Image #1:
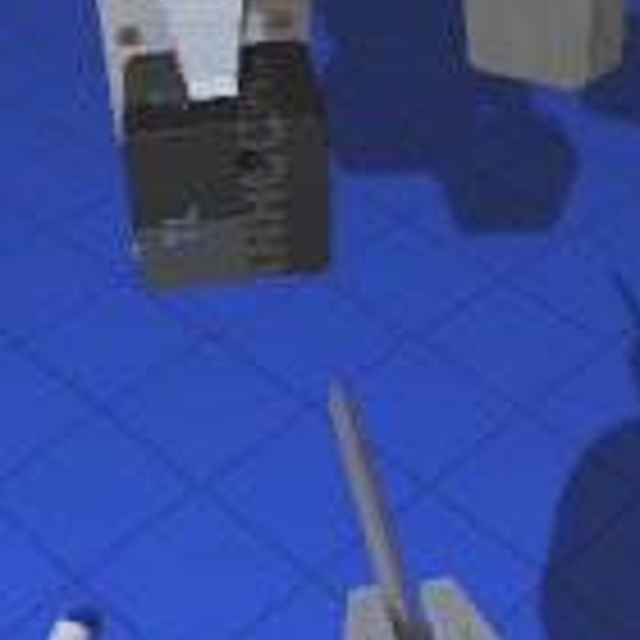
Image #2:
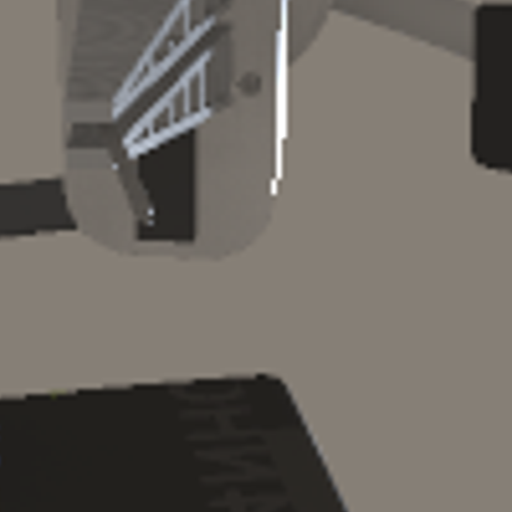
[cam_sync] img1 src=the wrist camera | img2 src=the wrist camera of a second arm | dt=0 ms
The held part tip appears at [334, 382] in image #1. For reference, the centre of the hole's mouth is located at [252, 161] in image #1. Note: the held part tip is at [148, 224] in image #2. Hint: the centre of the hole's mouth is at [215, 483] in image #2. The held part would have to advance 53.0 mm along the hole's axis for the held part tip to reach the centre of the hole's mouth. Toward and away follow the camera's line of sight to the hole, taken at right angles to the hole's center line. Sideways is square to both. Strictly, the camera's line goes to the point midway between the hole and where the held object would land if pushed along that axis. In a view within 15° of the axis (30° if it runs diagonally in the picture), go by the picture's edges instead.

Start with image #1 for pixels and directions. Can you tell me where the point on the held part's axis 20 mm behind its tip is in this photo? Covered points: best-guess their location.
[371, 512]

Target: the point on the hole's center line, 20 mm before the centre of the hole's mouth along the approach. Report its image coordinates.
[263, 236]

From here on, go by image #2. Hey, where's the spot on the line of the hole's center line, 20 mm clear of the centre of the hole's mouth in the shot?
[179, 383]

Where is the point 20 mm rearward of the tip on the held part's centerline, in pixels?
[124, 165]

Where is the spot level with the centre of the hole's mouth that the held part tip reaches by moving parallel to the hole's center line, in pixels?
[235, 432]

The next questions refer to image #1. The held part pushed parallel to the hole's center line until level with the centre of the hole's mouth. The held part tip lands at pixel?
[289, 148]

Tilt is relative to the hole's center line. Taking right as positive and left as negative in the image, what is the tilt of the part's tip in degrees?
-4°

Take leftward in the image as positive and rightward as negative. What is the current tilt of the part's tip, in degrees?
4°

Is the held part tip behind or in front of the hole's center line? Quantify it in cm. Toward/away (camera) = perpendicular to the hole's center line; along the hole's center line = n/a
0.14 cm in front

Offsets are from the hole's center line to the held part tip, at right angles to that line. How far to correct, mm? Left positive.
5.5 mm

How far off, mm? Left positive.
-5.5 mm
